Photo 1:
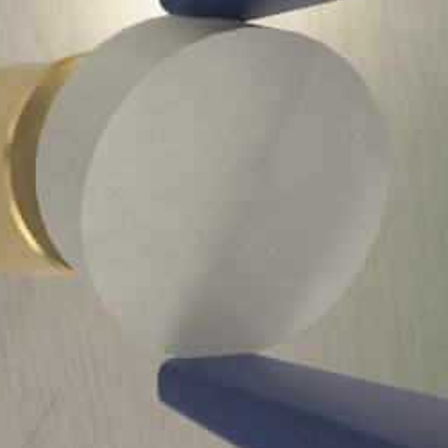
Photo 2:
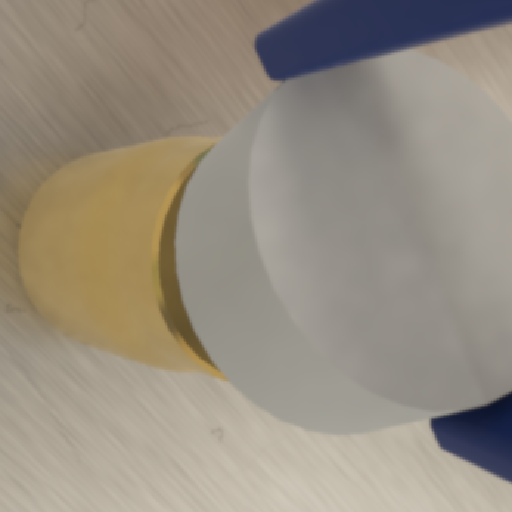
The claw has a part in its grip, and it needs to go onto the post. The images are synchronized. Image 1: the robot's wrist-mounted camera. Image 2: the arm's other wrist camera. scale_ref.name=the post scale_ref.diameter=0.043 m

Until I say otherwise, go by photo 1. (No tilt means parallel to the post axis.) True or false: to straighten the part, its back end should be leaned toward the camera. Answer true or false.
false
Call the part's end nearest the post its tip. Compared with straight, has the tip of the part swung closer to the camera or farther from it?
farther
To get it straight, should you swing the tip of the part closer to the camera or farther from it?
closer
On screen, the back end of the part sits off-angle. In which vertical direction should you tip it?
Up
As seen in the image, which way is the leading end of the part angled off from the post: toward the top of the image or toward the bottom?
top
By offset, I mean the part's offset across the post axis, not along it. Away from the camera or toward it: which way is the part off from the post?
away
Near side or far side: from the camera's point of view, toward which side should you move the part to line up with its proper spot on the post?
Near side
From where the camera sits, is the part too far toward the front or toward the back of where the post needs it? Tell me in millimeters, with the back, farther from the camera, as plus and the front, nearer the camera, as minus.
+1.4 mm
